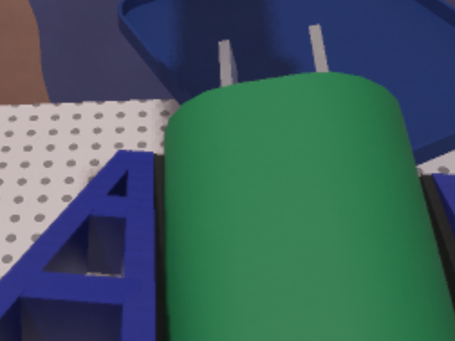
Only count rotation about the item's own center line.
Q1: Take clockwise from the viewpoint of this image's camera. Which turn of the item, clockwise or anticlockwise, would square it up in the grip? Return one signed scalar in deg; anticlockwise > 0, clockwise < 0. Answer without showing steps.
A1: -19
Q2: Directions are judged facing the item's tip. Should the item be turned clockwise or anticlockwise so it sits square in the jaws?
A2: Anticlockwise
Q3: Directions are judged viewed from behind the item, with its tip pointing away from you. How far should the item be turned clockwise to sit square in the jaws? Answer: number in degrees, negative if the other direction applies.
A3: 19
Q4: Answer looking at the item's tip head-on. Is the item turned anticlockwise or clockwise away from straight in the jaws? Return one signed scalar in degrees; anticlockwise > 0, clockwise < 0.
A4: -19
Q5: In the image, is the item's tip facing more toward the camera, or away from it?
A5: Away
